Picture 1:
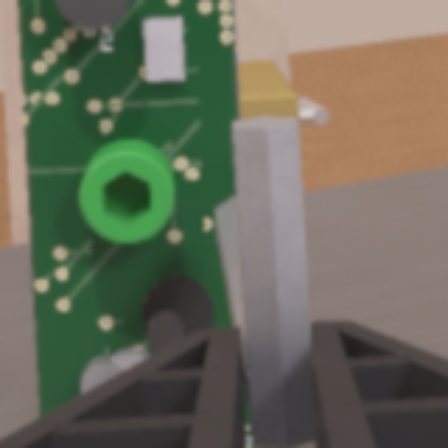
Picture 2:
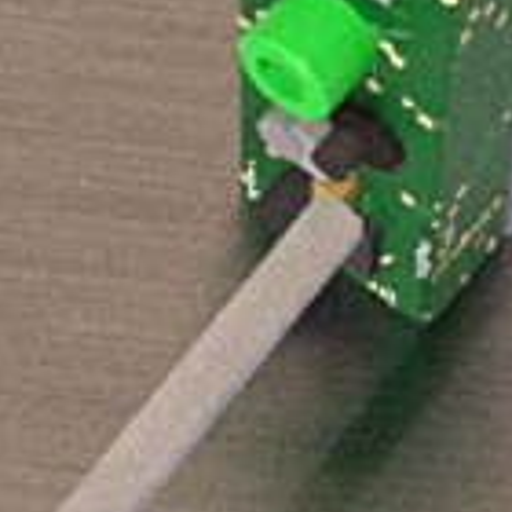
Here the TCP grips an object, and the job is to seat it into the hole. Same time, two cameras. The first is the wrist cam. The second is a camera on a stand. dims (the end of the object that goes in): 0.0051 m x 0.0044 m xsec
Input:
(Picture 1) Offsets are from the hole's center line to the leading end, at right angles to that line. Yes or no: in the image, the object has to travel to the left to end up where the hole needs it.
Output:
Yes
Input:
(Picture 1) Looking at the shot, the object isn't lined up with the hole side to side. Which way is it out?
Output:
Right
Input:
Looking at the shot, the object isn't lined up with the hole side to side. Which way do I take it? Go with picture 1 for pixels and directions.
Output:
Left
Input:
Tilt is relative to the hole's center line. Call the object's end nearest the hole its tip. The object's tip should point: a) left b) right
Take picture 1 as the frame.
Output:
b
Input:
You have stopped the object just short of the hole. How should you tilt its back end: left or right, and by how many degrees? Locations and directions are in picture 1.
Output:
Left, 1.8°
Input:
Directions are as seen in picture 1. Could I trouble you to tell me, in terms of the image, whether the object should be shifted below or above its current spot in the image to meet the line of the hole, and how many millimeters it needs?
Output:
Above, 1 mm
